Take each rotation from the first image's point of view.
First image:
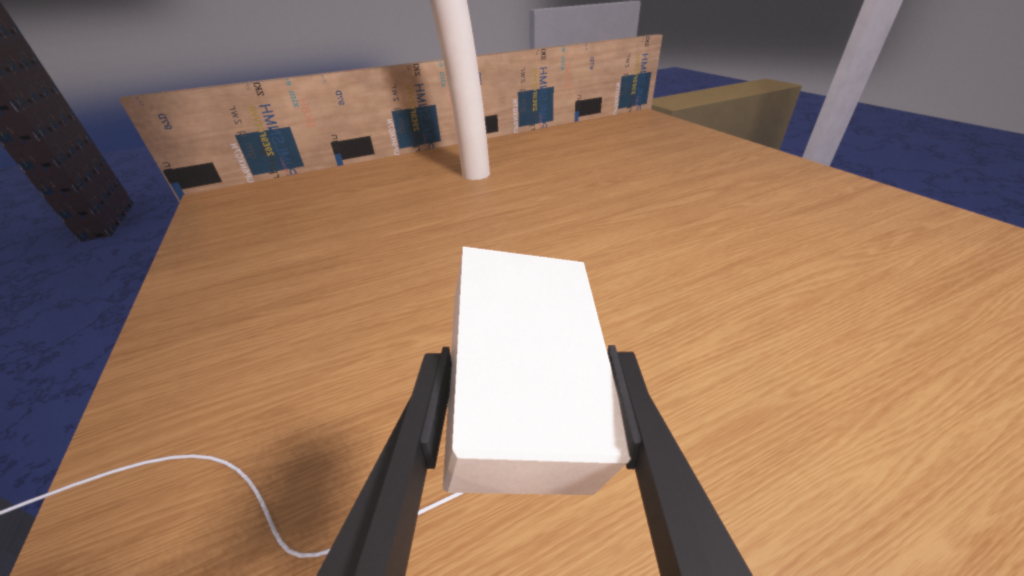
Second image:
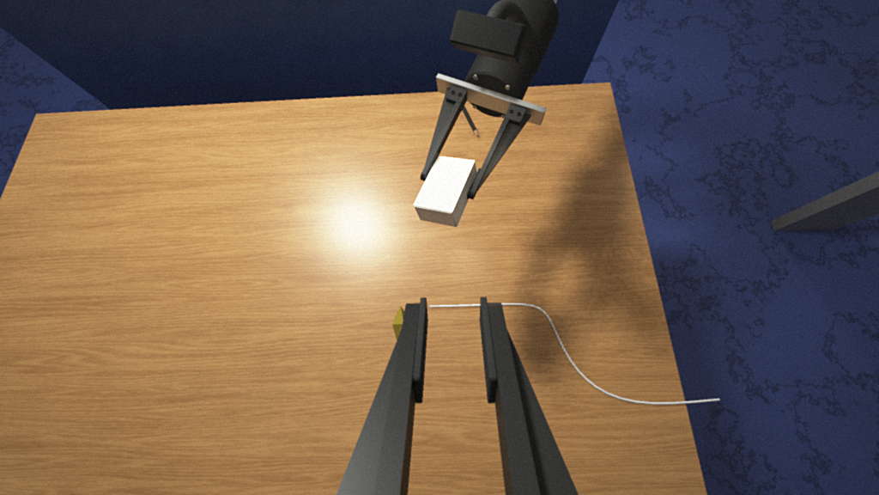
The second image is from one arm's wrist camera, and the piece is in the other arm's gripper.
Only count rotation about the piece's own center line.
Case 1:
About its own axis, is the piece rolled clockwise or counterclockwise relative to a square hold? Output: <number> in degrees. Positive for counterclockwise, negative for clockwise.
-14
